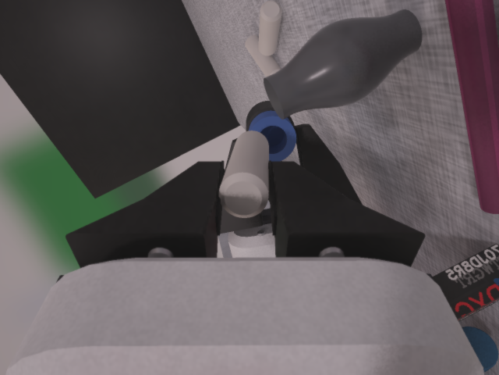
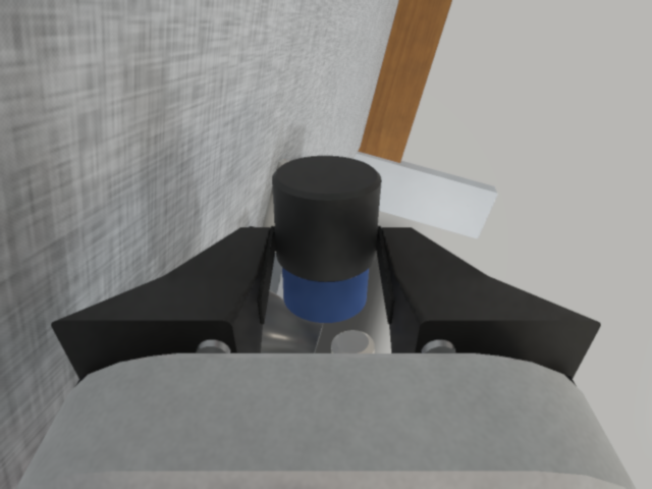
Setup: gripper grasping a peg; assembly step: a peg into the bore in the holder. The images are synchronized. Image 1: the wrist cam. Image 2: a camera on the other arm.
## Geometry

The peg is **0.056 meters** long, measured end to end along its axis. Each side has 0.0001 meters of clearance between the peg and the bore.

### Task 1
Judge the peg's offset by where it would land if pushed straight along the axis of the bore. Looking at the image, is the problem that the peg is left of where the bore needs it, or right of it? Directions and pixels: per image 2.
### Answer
It's right of it.

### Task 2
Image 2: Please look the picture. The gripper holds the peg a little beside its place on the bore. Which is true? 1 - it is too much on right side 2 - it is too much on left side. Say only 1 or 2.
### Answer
1

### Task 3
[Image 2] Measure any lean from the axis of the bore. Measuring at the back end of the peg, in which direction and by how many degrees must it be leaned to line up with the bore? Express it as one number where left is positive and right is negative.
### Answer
+3°

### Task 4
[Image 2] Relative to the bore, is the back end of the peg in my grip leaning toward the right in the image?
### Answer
Yes

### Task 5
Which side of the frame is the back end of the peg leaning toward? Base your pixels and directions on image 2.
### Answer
Right

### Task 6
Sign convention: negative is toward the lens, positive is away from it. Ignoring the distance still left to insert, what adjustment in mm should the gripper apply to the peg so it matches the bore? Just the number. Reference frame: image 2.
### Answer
-7

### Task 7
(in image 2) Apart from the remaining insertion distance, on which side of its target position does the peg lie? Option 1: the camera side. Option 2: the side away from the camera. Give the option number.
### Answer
2
